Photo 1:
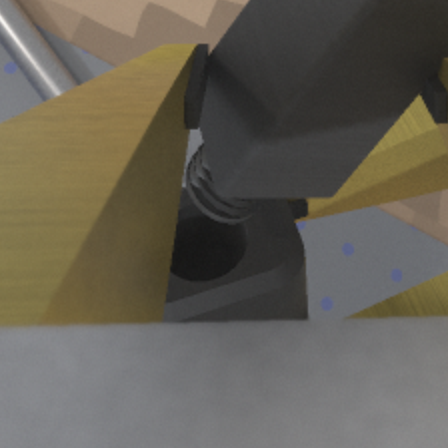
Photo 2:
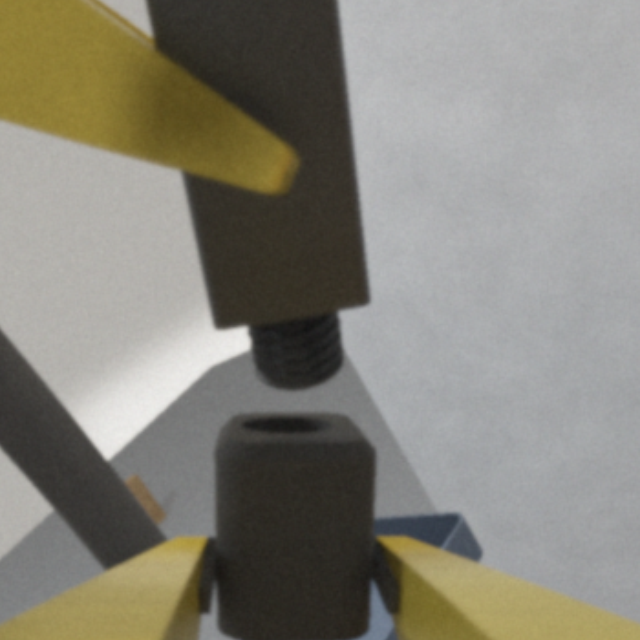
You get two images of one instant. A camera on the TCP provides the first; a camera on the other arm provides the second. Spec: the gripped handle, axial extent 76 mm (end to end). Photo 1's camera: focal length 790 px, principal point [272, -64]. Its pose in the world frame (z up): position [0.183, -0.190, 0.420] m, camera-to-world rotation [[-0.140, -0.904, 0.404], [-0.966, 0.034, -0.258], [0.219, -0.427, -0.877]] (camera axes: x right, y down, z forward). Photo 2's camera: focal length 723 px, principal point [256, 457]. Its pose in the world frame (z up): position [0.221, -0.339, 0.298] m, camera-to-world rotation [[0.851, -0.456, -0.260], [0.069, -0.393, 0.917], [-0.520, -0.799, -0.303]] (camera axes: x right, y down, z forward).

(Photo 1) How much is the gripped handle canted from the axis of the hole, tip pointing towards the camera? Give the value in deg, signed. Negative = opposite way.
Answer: -8
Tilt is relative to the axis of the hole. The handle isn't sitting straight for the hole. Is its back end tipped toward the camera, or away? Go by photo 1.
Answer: Toward
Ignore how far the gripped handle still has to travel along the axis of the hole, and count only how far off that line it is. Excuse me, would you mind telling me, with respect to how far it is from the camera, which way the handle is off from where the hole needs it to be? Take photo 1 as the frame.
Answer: Too far from the camera
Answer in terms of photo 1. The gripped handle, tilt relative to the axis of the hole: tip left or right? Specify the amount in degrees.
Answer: Left, 29 degrees
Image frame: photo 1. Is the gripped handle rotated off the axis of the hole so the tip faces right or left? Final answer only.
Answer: Left
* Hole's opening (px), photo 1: [203, 239]
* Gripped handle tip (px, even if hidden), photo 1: [222, 186]
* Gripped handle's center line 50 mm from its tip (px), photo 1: [360, 10]
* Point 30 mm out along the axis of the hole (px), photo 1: [184, 136]
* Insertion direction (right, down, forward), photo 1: [0.05, 0.81, 0.58]
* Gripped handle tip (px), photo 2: [299, 365]
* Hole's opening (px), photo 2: [286, 424]
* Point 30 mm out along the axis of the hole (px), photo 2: [288, 255]
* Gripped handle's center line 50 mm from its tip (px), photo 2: [248, 44]
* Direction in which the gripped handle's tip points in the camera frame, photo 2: [0.17, 0.73, 0.66]
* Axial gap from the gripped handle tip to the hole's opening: 11.4 mm
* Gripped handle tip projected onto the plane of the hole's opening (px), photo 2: [298, 430]
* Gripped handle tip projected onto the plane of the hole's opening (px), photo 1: [227, 223]
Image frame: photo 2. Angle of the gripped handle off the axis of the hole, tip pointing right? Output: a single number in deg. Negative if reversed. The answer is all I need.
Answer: 8
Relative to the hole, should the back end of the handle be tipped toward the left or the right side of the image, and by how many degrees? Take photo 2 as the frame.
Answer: Toward the right side, 8 degrees
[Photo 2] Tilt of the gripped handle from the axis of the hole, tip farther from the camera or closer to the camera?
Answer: Farther
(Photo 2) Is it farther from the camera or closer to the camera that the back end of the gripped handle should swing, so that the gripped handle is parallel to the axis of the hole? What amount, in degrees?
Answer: Farther, 29 degrees
